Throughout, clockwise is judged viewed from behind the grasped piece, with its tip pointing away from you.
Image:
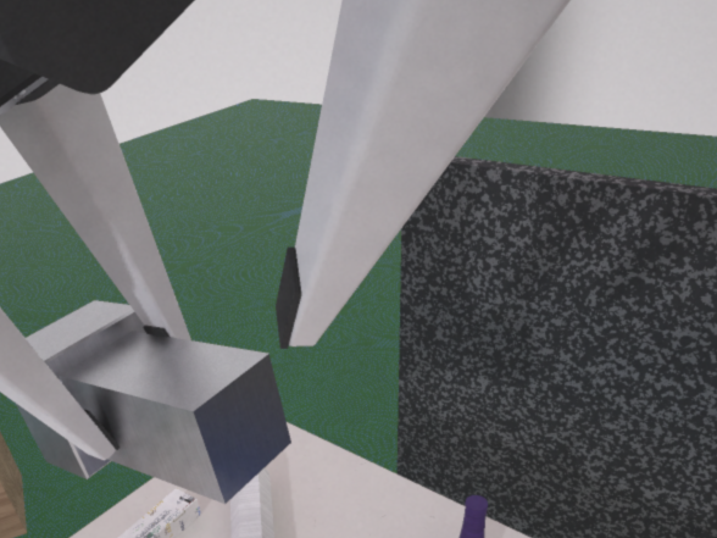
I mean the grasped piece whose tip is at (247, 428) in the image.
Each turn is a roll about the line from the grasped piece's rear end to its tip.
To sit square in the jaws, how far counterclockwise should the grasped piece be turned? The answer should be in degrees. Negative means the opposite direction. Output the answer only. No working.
-15.1

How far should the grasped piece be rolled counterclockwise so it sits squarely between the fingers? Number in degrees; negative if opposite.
-15.1

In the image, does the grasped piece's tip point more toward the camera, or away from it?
toward
